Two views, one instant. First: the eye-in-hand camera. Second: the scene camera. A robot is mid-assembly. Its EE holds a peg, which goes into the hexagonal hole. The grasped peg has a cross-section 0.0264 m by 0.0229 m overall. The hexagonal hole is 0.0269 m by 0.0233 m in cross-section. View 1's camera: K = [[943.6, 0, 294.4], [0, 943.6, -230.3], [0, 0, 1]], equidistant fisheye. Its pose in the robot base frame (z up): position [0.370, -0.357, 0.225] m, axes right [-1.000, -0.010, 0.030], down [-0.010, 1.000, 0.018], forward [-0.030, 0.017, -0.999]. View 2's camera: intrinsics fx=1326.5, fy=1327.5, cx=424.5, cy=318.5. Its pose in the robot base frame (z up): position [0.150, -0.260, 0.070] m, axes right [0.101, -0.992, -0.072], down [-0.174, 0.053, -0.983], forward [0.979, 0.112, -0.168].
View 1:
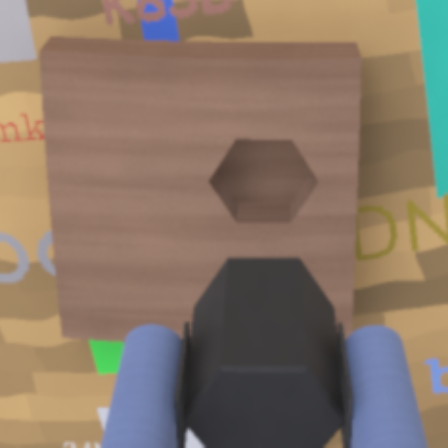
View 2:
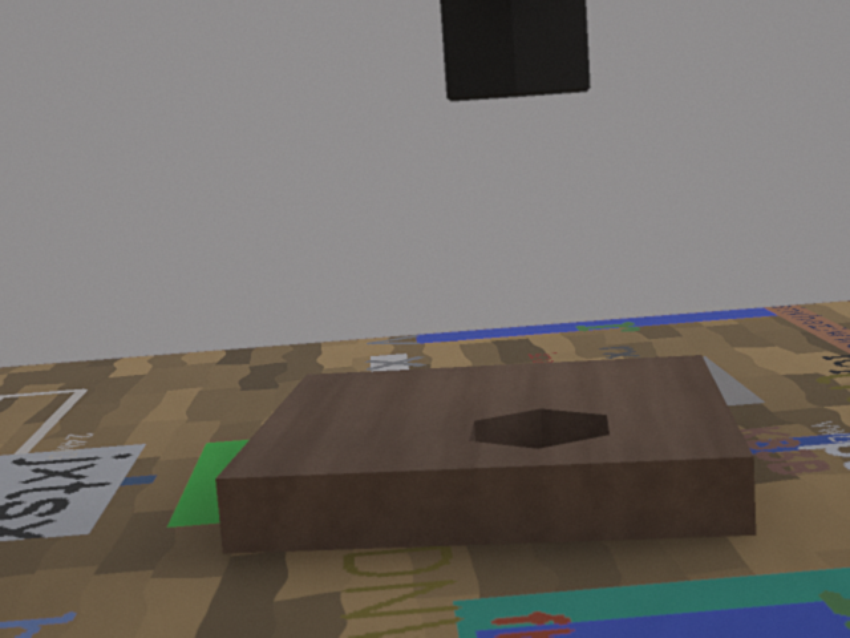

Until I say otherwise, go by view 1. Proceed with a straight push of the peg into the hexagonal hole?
Yes. It's lined up and straight, so slide it straight in.
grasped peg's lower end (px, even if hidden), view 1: (264, 305)
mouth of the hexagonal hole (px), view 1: (263, 182)
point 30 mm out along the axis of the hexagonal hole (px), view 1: (263, 241)
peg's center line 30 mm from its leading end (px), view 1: (263, 401)
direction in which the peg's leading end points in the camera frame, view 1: [-0.03, -0.02, 1.00]
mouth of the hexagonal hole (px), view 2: (539, 427)
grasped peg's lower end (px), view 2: (519, 96)
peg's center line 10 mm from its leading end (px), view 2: (516, 34)
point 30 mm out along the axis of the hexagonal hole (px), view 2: (529, 253)
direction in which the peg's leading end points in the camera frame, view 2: [0.07, 0.98, 0.17]
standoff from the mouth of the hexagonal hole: 55.8 mm
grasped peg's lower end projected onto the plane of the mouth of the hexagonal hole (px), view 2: (539, 427)
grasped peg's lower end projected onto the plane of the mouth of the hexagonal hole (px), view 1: (264, 182)
